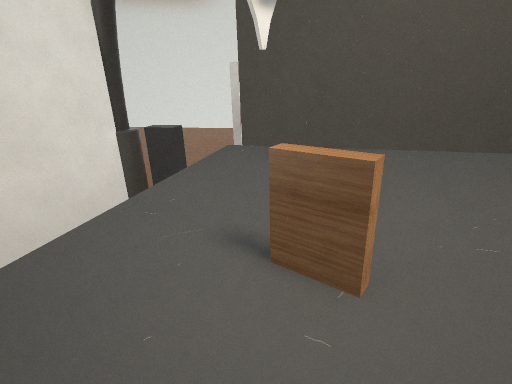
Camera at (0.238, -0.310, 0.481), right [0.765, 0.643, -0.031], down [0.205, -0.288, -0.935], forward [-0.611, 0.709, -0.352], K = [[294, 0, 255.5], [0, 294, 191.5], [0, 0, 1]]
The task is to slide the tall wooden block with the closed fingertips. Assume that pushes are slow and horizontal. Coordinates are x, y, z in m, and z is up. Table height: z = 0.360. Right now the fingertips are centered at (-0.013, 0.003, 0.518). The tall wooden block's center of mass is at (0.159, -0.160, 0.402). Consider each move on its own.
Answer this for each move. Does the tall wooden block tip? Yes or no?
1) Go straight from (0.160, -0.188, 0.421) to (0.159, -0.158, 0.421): Yes
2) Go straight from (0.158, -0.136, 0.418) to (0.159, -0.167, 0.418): Yes
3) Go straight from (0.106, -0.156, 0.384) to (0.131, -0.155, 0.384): No
